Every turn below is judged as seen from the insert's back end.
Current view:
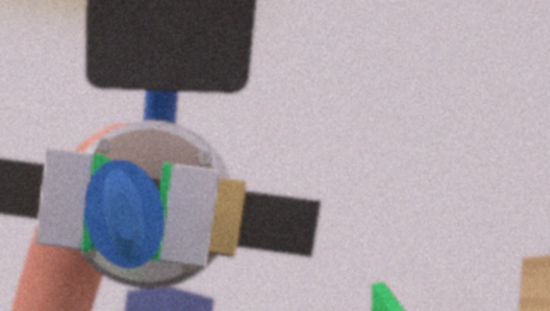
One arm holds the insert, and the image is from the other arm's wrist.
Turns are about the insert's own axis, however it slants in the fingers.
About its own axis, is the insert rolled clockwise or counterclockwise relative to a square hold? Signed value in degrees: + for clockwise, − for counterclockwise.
19
